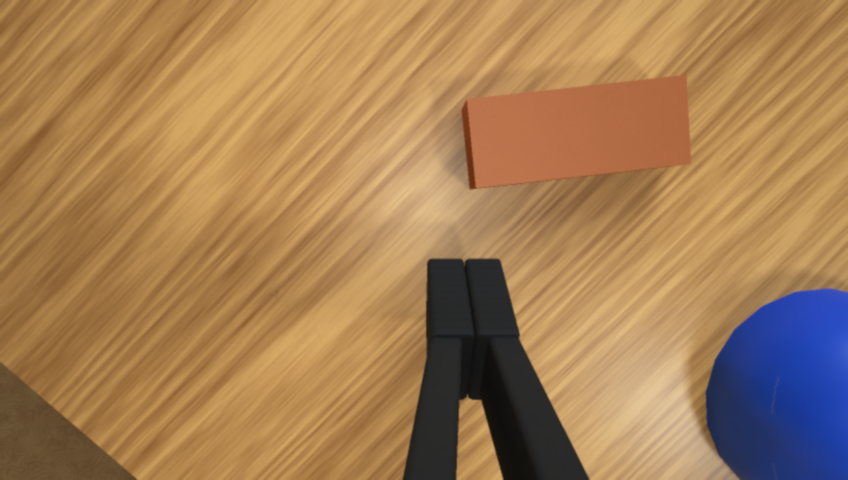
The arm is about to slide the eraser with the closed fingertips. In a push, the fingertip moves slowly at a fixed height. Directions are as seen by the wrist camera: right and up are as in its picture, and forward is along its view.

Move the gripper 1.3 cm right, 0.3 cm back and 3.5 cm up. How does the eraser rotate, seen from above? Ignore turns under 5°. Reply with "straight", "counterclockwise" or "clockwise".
clockwise

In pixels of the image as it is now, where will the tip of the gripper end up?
(514, 156)

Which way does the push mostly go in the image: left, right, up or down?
up

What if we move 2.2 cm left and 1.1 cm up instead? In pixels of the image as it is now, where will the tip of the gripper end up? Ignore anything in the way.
(377, 248)

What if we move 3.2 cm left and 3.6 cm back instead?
(300, 316)

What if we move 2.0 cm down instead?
(461, 367)

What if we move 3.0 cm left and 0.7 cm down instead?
(348, 319)

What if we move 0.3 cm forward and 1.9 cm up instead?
(460, 220)

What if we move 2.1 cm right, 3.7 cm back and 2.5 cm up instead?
(599, 173)

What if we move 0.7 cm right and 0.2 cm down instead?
(487, 298)
